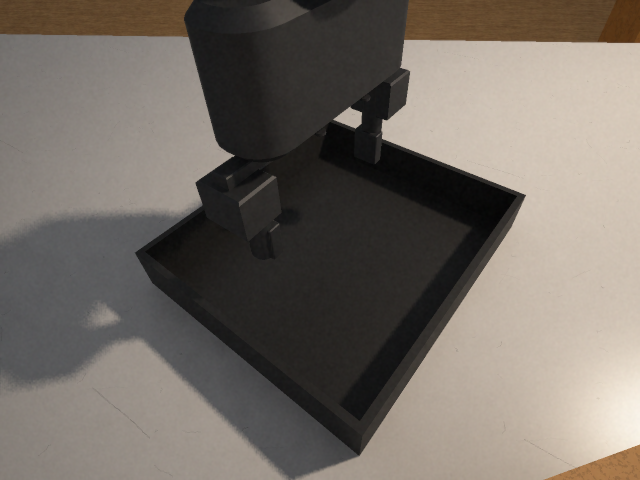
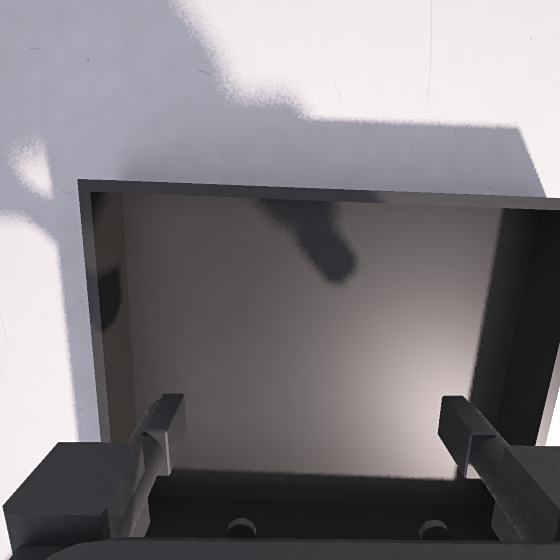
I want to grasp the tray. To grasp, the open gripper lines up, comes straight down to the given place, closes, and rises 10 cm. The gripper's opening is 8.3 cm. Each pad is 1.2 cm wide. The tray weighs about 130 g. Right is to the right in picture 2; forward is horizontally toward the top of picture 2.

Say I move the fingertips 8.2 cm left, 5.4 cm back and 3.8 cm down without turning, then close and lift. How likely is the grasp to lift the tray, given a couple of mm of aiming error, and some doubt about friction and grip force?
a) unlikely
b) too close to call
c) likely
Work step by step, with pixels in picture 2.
Open fingertips: [36, 466] and [215, 468]
Their height above the table: 1.2 cm
Way in: clear.
The fingers overlap it by 1.7 cm from their tips.
Width at the pads: 0.3 cm
Once gripped, the pads press on it head-on.
Weight: about 130 g
Center of mass: [320, 371], 10.0 cm horizontally from the middle of where it's gripped
The pads can hold that.
Answer: c

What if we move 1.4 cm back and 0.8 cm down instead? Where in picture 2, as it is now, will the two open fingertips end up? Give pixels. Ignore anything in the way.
[194, 434] and [425, 435]

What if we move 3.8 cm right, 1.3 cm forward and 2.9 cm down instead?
[297, 341] and [508, 343]
